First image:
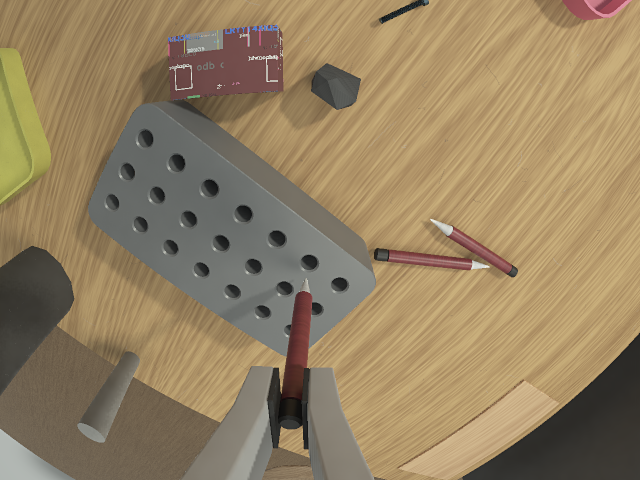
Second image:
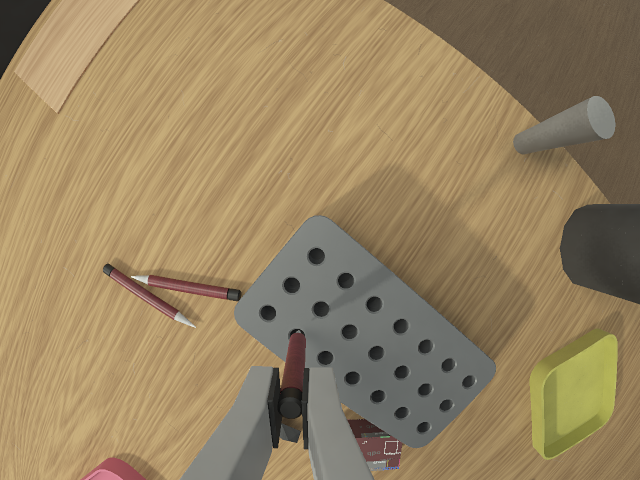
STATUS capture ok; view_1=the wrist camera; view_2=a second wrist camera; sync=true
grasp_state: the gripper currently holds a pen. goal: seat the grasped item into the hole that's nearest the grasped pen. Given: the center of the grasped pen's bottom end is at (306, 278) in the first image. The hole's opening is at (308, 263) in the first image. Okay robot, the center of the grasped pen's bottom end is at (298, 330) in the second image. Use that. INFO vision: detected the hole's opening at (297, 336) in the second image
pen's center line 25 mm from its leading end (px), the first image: (302, 307)
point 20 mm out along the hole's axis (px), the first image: (307, 282)
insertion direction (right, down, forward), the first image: [0.00, -0.42, 0.91]
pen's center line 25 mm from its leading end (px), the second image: (297, 345)
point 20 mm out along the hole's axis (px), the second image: (294, 349)
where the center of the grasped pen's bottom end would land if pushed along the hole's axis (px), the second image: (299, 327)
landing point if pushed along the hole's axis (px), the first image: (306, 272)
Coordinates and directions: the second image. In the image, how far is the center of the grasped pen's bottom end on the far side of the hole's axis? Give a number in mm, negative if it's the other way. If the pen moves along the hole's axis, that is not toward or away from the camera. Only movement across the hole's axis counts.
-6.1
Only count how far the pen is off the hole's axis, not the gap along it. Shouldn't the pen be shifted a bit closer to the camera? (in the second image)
No
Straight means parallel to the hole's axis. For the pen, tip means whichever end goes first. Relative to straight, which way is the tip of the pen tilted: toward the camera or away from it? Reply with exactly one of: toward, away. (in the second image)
away
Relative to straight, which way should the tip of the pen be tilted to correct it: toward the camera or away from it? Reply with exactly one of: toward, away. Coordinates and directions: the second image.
toward
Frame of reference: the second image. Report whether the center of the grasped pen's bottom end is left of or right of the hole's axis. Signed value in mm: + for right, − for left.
0.3
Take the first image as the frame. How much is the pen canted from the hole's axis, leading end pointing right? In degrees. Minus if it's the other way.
1
